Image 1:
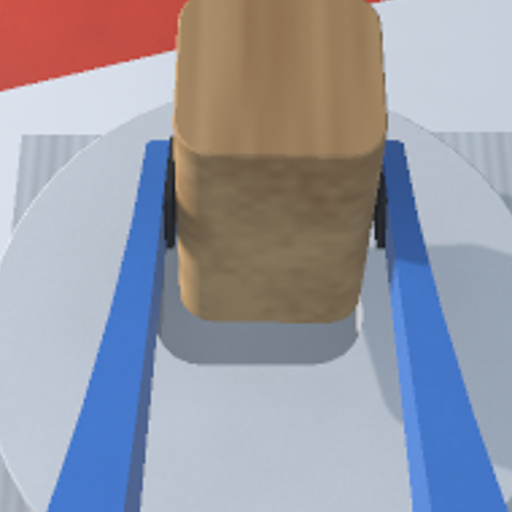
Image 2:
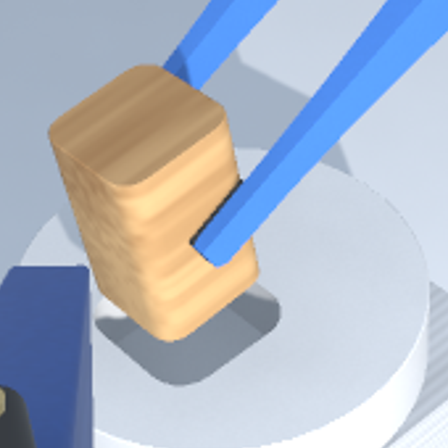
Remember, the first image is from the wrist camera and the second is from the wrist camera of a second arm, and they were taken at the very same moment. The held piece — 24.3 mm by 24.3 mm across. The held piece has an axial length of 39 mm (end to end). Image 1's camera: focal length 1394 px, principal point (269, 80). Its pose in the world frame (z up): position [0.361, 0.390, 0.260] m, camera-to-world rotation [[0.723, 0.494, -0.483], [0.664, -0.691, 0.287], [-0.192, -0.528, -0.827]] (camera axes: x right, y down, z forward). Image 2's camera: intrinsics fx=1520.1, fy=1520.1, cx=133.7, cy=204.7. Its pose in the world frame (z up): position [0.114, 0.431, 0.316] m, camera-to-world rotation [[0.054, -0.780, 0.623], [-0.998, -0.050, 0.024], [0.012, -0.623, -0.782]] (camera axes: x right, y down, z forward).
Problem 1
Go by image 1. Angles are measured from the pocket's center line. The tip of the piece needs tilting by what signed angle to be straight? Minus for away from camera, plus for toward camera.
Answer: -5.1°

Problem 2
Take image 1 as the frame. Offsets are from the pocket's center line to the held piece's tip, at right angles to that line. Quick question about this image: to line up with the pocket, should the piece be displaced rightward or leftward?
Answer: It should be displaced leftward.

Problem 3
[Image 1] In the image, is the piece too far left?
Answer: No

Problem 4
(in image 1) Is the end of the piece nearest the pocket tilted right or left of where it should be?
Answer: left

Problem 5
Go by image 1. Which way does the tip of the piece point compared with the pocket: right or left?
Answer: Left

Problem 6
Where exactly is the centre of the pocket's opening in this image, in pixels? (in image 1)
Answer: (258, 268)

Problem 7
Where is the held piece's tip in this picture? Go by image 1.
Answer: (270, 244)

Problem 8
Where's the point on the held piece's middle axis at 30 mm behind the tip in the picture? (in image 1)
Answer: (277, 116)

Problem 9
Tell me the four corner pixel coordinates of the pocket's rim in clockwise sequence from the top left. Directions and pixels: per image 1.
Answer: (160, 179), (356, 178), (364, 364), (152, 365)

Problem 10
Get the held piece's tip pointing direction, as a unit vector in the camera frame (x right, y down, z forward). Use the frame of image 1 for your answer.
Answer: [-0.03, 0.61, 0.79]

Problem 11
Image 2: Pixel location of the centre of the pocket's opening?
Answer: (186, 313)

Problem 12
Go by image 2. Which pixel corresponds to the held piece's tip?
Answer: (177, 277)

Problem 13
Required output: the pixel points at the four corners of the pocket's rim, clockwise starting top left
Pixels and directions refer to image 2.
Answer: (78, 313), (194, 236), (297, 312), (178, 398)

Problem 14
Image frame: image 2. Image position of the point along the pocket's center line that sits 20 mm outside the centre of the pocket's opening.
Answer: (176, 236)

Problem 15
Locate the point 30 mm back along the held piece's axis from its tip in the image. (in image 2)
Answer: (146, 161)

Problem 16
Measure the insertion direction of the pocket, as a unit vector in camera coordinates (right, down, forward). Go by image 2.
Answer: [0.11, 0.73, 0.68]

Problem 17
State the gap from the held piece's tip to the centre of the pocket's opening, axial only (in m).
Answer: 0.0081 m

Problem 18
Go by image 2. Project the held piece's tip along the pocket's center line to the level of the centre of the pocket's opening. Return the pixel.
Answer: (181, 307)

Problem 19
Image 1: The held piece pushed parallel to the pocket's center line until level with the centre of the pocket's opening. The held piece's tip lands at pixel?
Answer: (270, 269)
